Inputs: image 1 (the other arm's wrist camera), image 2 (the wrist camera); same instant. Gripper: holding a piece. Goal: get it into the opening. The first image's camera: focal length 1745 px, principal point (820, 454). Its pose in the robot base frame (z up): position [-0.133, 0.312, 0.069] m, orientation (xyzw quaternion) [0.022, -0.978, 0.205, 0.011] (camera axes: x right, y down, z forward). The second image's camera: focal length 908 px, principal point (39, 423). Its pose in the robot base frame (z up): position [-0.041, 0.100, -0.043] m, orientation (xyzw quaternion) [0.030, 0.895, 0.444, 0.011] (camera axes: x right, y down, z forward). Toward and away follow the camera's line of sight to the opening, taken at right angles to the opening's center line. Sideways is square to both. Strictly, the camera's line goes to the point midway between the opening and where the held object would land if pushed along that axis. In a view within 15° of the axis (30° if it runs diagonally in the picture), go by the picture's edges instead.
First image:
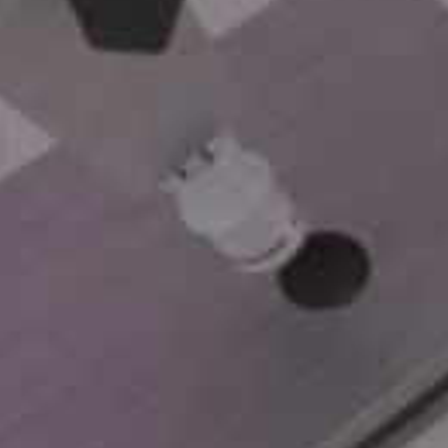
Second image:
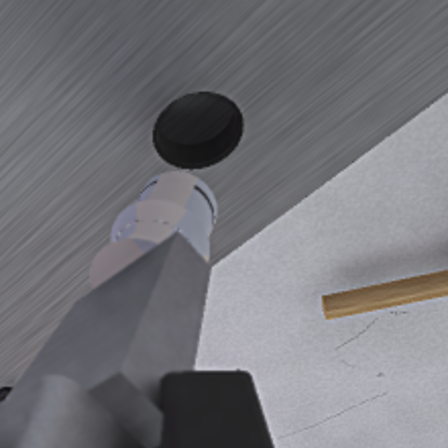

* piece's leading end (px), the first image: (270, 241)
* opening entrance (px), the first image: (323, 270)
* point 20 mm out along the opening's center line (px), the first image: (290, 199)
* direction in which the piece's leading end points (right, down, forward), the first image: [0.31, 0.53, 0.79]
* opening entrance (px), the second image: (197, 132)
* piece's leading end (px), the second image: (178, 206)
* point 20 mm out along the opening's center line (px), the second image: (214, 219)
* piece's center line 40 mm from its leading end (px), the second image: (95, 378)
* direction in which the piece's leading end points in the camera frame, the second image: [0.35, -0.66, 0.66]
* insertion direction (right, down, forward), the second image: [-0.01, -0.80, 0.60]
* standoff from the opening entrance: 13.1 mm
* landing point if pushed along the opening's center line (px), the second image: (170, 150)
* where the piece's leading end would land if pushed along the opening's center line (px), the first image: (293, 287)
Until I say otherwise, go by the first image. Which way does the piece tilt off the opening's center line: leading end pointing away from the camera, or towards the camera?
towards
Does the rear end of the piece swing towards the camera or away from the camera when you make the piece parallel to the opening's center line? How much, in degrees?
towards, 18 deg
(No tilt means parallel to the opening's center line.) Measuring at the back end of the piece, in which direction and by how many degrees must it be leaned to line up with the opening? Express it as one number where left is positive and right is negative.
-13°
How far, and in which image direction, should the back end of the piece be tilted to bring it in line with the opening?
13° to the right
